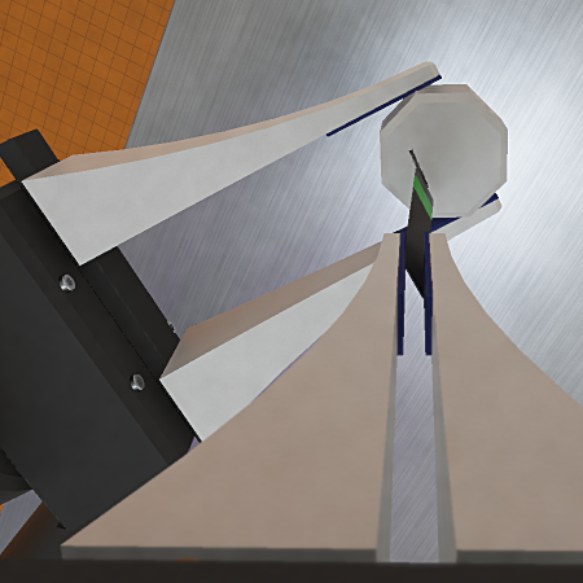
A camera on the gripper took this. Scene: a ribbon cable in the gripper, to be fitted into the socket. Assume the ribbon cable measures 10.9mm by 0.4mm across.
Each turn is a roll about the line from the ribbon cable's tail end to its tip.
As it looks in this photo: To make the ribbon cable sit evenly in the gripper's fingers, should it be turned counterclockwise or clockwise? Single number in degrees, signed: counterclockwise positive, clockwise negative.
-25
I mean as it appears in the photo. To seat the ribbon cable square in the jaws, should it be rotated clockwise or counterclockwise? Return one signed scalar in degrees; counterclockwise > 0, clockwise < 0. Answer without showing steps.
-25
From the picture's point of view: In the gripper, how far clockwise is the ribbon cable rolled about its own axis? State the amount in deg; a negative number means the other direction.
-25
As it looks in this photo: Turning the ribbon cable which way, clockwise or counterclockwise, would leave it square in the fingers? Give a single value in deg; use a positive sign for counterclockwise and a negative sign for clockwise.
-25
